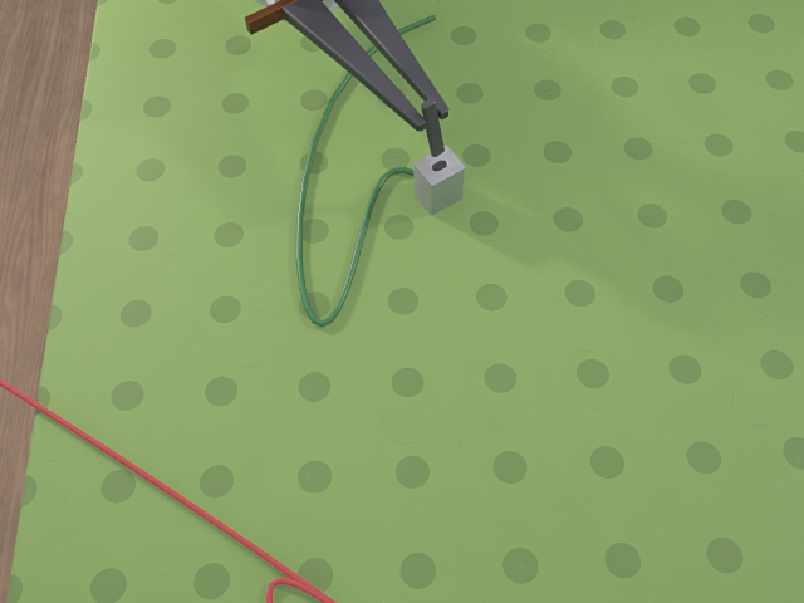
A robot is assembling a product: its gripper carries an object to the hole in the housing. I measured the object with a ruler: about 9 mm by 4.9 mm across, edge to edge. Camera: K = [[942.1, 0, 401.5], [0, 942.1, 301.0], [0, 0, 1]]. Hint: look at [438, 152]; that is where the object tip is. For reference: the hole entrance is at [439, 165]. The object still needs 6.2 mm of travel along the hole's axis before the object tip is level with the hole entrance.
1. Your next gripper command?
Tilt the object's tail end 9 degrees right and 4 degrees closer to the camera, pivoting on its tip. Shift the object 1.2 mm right and 4.5 mm closer to the camera. Then slide it straight in.
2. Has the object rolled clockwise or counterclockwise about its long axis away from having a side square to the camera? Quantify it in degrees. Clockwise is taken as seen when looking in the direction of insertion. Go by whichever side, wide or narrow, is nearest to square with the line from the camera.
26 degrees counterclockwise
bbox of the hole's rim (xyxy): [431, 159, 447, 171]
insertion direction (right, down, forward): [0.01, 0.48, 0.87]
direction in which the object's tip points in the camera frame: [0.17, 0.54, 0.82]
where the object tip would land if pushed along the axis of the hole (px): [437, 159]
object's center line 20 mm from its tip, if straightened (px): [438, 130]
